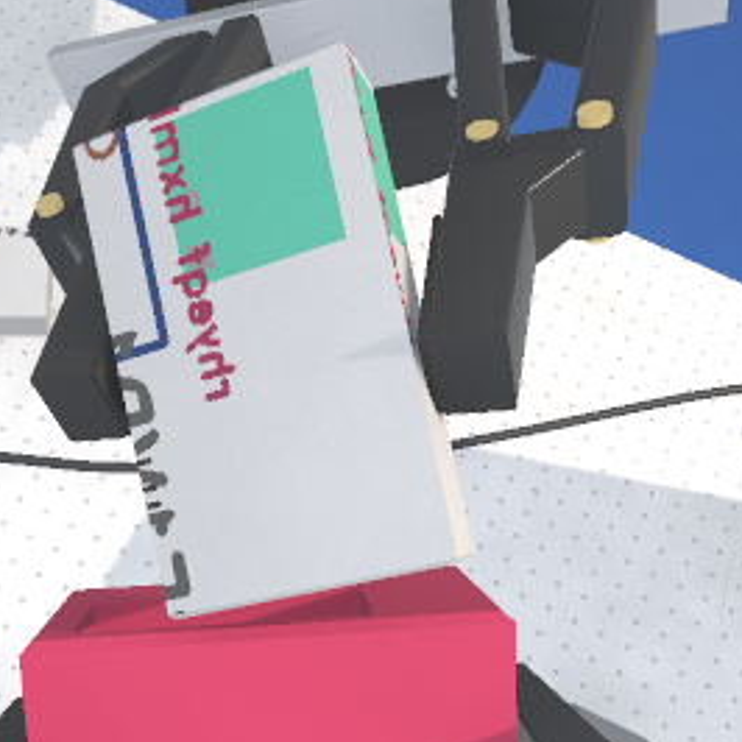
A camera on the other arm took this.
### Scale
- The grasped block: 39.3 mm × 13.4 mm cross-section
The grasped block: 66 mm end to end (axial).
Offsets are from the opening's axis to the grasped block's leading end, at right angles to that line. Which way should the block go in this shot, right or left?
It should go left.

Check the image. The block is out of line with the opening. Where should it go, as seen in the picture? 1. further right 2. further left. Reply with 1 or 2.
2

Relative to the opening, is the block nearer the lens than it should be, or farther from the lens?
Nearer

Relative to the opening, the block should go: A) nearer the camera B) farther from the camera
B

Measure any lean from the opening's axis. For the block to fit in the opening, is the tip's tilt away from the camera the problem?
No

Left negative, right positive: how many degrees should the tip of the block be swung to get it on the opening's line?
-8°

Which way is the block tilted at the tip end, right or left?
Right
